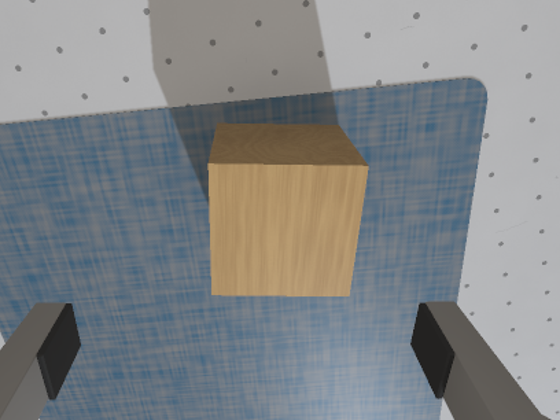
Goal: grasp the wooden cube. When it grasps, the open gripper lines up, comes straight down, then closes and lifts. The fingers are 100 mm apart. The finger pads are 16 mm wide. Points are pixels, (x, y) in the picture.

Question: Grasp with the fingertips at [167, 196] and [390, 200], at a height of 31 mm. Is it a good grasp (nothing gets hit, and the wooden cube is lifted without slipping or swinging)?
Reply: Yes
